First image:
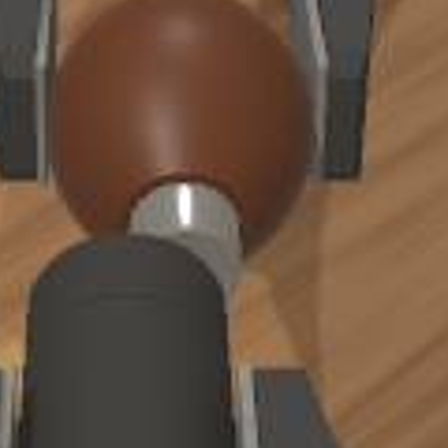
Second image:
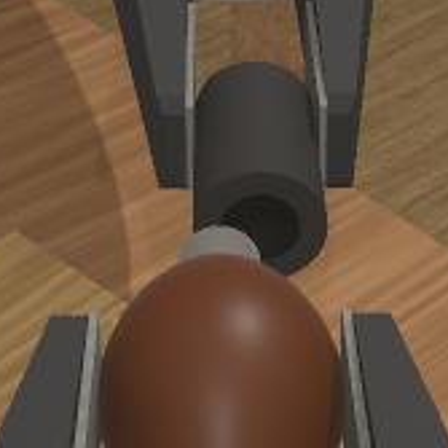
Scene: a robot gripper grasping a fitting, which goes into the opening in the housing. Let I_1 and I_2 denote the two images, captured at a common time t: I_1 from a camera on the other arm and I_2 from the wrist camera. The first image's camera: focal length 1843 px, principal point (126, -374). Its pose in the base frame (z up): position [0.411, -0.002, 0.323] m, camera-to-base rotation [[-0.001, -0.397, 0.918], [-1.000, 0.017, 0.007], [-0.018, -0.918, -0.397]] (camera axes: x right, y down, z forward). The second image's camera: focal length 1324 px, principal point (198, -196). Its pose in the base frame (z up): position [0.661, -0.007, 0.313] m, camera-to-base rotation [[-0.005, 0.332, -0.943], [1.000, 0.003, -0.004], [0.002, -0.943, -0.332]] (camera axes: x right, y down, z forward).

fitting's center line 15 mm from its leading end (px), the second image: (220, 354)
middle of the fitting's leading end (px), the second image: (219, 257)
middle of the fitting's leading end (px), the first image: (186, 275)
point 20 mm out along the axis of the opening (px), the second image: (267, 353)
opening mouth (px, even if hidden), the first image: (126, 314)
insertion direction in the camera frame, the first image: [0.00, 0.36, -0.93]
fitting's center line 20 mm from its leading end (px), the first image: (179, 130)
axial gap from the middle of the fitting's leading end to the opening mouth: 5 mm

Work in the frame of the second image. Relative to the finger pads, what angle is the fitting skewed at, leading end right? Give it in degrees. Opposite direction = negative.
0.0
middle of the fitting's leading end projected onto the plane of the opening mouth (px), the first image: (188, 316)
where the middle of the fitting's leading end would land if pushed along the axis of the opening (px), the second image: (218, 229)
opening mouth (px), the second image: (260, 227)

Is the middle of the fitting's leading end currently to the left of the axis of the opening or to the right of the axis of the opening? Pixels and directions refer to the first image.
right

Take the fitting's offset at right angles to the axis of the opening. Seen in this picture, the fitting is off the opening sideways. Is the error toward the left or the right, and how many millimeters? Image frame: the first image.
Toward the right, 5 mm
